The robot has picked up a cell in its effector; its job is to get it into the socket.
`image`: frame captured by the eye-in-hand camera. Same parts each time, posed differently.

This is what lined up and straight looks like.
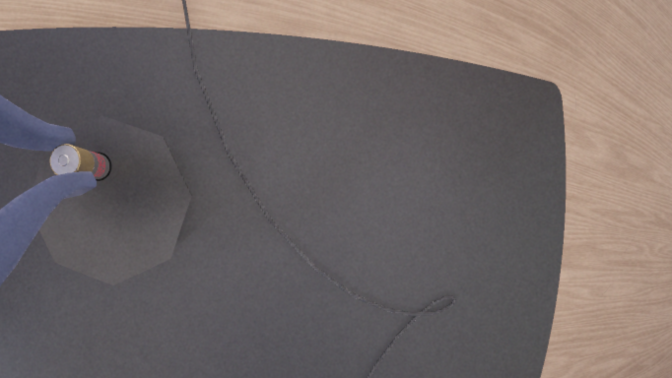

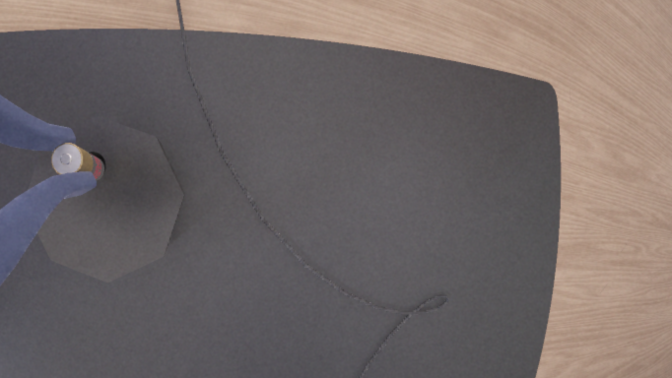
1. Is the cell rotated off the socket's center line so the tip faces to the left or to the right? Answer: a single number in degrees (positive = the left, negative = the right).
4
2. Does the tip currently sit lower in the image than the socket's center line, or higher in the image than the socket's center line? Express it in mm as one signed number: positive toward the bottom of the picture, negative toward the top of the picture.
1.5
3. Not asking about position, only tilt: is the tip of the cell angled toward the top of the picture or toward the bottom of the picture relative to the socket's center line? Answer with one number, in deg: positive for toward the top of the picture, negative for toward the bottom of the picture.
-2
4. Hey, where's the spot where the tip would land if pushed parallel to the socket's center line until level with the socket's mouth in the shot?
(94, 169)

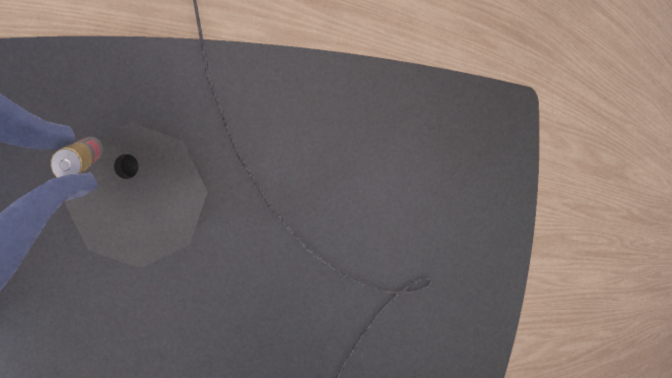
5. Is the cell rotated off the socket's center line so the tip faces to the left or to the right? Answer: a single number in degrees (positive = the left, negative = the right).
3
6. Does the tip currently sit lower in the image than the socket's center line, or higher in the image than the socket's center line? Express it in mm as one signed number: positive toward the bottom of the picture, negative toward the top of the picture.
-8.0
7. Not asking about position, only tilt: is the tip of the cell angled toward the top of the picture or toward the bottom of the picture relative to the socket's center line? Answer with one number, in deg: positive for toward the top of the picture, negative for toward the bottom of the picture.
7
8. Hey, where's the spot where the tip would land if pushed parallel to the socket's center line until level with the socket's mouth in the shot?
(103, 150)

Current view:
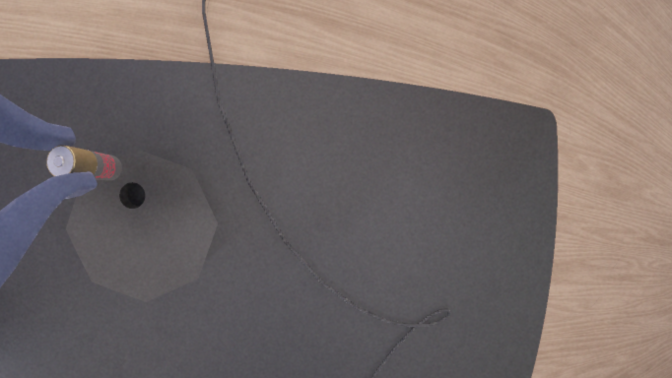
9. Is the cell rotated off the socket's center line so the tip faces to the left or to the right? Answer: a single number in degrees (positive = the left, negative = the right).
-9
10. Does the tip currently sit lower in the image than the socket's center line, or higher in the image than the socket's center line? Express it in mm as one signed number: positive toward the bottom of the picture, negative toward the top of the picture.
-12.0
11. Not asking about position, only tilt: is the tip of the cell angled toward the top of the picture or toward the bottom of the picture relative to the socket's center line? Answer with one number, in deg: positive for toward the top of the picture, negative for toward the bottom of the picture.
0
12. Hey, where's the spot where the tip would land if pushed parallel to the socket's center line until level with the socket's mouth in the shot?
(118, 169)

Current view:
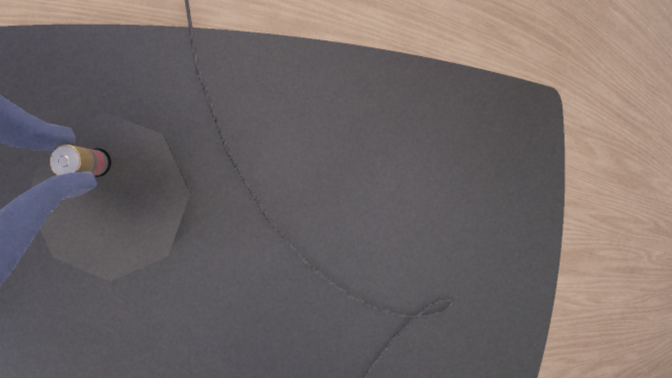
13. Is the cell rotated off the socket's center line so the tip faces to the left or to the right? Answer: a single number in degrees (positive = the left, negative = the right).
1
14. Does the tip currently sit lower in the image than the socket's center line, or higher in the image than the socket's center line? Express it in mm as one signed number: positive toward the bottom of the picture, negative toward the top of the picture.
0.2
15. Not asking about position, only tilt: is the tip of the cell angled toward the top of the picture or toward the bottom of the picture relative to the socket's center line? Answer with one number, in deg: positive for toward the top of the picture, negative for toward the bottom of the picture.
2
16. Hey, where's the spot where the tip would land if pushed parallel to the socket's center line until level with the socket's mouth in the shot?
(96, 162)

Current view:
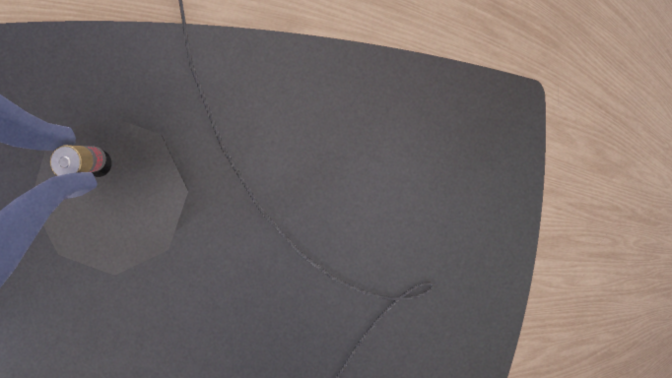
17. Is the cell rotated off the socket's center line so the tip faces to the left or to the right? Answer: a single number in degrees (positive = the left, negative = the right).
0
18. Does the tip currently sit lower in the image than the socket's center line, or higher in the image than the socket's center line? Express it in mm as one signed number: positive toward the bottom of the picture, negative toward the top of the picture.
-2.0
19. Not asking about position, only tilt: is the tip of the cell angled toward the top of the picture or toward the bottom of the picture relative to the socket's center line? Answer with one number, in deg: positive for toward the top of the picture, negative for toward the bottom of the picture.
0
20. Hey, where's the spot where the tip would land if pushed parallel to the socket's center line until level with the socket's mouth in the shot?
(97, 158)

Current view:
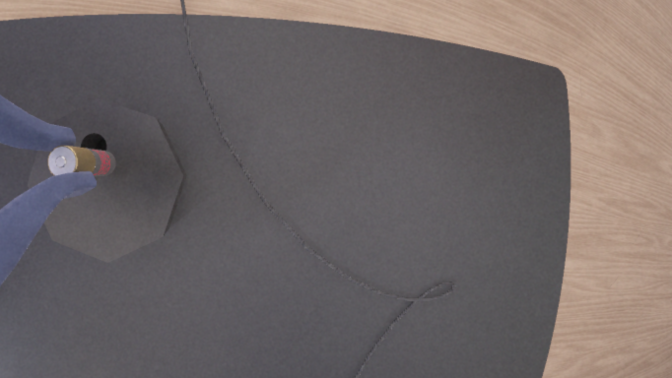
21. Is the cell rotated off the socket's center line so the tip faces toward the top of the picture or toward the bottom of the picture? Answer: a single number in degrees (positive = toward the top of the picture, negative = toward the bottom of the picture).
2
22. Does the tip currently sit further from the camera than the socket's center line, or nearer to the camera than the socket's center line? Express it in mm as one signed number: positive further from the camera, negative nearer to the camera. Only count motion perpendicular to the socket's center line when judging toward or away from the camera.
-7.6
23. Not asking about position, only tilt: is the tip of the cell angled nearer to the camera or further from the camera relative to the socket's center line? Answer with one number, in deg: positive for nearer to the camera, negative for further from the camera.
2
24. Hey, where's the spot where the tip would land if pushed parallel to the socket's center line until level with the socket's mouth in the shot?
(107, 163)

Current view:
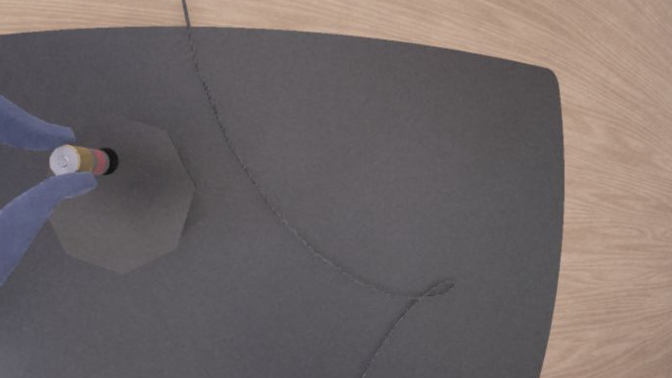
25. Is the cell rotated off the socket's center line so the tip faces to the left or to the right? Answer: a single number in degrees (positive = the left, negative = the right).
1
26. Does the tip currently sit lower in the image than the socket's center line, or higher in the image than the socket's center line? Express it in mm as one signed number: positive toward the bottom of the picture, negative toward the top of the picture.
0.8
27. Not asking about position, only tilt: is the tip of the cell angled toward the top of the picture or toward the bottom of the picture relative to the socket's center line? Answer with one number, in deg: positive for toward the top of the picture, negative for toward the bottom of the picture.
2
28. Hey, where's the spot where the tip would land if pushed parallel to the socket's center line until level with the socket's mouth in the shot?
(102, 163)
